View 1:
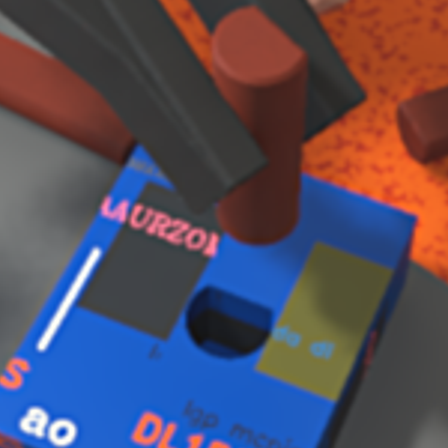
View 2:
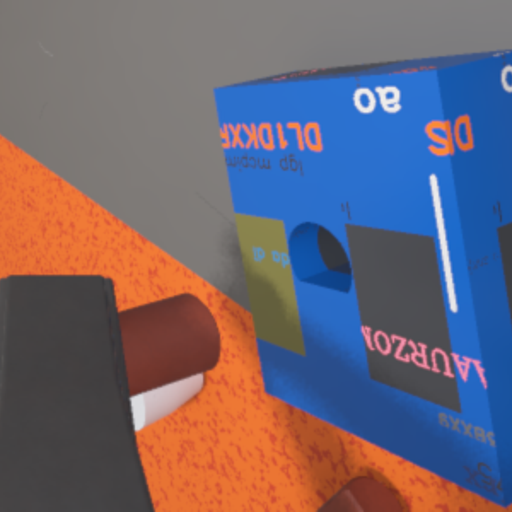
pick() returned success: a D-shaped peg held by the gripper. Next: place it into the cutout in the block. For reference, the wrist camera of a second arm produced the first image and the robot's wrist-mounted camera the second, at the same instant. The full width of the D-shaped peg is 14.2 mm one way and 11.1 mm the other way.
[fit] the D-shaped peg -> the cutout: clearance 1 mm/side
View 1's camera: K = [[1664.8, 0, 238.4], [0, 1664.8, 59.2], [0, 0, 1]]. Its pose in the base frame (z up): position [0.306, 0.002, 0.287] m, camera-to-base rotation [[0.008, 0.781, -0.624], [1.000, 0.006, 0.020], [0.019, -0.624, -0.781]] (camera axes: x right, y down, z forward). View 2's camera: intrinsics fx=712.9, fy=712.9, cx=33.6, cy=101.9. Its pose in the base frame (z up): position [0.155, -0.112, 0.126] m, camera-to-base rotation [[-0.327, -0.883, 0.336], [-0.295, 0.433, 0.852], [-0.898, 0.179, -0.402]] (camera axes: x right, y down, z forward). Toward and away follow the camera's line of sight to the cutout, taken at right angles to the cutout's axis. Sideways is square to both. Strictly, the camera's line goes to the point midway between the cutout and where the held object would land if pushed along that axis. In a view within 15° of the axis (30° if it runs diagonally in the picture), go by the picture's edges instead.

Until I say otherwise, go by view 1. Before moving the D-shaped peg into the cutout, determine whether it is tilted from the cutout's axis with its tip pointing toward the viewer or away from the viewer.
Away
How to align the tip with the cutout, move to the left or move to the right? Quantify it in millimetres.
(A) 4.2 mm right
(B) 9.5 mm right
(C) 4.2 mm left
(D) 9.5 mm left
C
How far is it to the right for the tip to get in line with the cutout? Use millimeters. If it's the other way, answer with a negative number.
-4.2
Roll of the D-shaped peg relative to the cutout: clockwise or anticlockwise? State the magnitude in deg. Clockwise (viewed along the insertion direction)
Clockwise, 27 degrees
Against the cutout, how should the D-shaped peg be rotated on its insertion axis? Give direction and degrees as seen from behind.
Anticlockwise 27°
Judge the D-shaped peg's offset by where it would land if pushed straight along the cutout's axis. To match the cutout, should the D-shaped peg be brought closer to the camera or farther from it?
Closer
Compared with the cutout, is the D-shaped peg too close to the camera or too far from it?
Too far
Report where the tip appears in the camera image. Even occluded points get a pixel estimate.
[258, 211]
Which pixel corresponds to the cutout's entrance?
[229, 319]
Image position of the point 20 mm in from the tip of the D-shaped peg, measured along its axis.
[259, 147]
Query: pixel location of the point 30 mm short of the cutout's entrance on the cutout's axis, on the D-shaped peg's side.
[232, 227]
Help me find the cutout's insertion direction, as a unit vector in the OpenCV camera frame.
[-0.02, 0.62, 0.78]
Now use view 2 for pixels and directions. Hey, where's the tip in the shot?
[198, 330]
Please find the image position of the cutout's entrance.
[318, 262]
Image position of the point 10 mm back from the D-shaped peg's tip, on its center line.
[153, 344]
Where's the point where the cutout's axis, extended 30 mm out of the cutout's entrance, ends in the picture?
[196, 306]
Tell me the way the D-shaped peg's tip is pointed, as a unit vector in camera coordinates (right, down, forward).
[0.91, -0.13, 0.40]
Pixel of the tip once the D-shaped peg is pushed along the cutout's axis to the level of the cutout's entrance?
[313, 286]
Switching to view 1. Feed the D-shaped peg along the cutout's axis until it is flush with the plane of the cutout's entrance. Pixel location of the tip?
[253, 299]
